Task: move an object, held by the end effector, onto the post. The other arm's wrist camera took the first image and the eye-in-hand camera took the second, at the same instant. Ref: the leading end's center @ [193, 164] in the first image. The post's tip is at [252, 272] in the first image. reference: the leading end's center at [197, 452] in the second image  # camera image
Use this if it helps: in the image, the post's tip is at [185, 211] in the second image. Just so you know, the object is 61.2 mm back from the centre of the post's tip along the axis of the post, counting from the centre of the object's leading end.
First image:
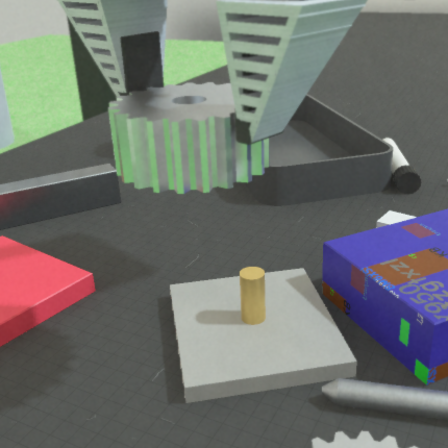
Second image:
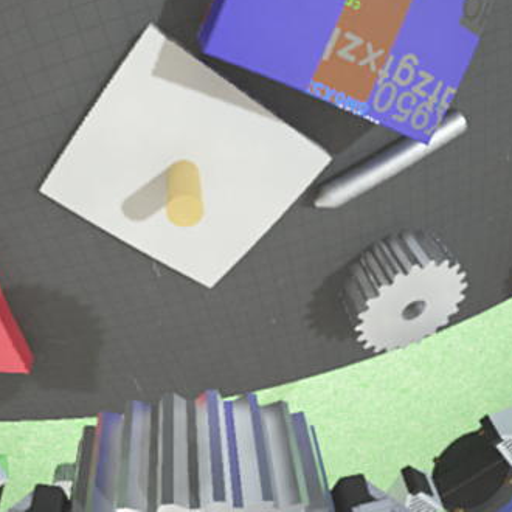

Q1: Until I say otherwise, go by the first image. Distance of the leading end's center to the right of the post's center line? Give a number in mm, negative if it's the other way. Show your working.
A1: Leading end at [193, 164], post at [252, 272]
Gap along the axis ≈ 61.2 mm
Pushed straight on, it lands at [203, 304]
Its miss has a component of 49.6 px to the left
Scale that way ≈ 2.32 px/mm
Offset = 49.6 / 2.32 = 21.4 mm
Answer: -21.4
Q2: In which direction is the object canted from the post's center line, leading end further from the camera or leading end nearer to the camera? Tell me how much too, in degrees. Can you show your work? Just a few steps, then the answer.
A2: Leading end at [193, 164]
20 mm back along its center line: [189, 111]
If it were straight, that would be at [189, 111]
The difference has a component of 0.0 px further from the camera
At about 0.74 px/mm, that's 0.0 / 0.74 = 0.0 mm
Its back end leans asin(0.0 / 20) = 0° that way
Answer: 0°
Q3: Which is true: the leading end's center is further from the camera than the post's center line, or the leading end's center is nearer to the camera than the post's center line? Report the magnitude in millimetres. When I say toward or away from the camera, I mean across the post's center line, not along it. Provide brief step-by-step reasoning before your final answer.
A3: The first image: leading end at [193, 164], post at [252, 272]
The second image: leading end at [197, 452], post at [185, 211]
Let g be the gap along the axis, d the offset away from the first image's camera, and s the offset to the right in the first image
s ≈ -21.4 mm
In the first image it looks 40.4 mm out along the axis: 0.86 g + 0.51 d + 0.02 s = 40.4
In the second image it looks 59.2 mm out along the axis: 0.53 g - 0.61 d - 0.58 s = 59.2
Solving: g = 61.3 mm, d = -23.4 mm
Answer: 23.4 mm nearer
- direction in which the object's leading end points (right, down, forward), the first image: [0.03, 0.90, 0.42]
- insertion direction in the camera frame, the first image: [0.03, 0.90, 0.42]
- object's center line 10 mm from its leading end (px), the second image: [199, 488]
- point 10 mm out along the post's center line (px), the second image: [186, 230]
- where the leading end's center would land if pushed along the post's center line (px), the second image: [189, 289]
